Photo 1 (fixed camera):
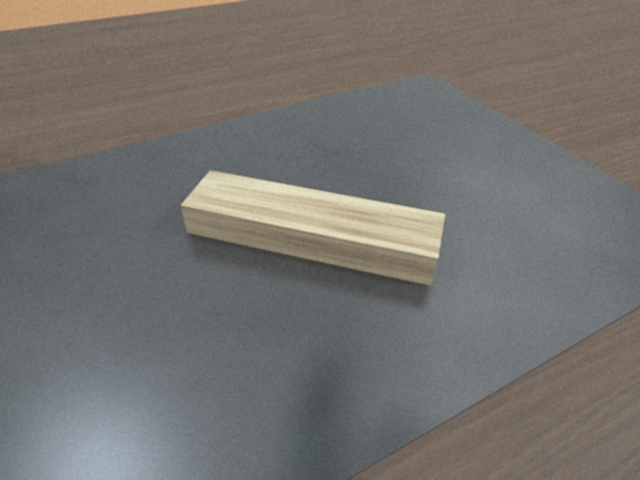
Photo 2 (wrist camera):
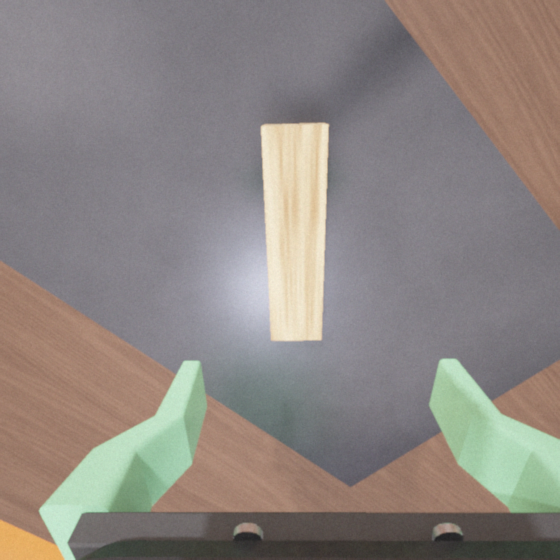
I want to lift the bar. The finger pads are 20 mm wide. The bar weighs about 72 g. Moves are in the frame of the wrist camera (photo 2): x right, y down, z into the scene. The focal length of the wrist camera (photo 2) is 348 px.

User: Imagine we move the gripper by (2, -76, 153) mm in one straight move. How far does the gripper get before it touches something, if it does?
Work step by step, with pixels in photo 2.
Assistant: Path of the gripper's tip: (318, 384) to (298, 223)
Height above the table: 153 mm to -18 mm
After 153 mm, a finger hits the table at (352, 217).
Answer: About 153 mm
